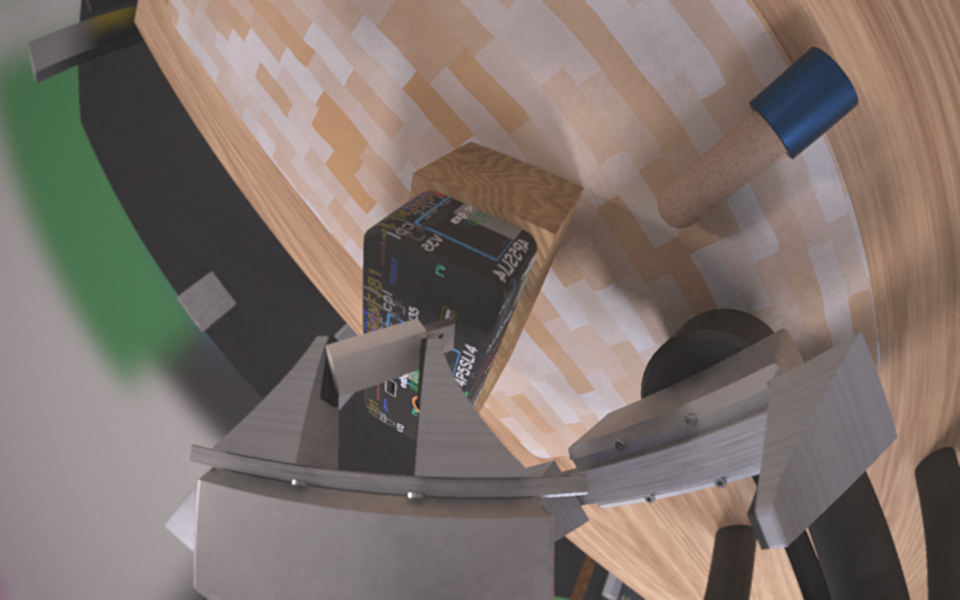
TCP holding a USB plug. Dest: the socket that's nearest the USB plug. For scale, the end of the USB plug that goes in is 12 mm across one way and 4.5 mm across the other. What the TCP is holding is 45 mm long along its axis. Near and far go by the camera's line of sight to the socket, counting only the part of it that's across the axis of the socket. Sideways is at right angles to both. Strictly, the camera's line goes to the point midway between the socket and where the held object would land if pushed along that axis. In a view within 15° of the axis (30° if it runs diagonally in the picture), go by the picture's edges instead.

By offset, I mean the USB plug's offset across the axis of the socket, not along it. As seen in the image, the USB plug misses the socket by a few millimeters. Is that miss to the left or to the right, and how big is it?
To the right, 3.9 mm
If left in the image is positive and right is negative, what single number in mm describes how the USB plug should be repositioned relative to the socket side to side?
+3.9 mm
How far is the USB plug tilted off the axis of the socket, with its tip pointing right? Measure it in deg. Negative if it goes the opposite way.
31
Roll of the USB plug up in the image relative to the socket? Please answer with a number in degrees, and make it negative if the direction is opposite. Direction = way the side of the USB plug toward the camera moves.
12
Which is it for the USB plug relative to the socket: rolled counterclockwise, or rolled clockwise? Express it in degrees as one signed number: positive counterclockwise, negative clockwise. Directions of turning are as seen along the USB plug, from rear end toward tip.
12
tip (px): (451, 333)
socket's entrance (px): (447, 321)
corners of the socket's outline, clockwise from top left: (444, 306), (456, 312), (450, 334), (439, 329)
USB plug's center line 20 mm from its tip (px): (400, 350)
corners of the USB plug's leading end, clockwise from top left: (449, 317), (455, 324), (453, 350), (447, 342)
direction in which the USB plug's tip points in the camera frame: [0.83, -0.24, 0.51]
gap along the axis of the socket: 4.3 mm
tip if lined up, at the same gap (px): (441, 328)
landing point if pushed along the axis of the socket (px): (456, 326)
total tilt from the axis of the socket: 32°
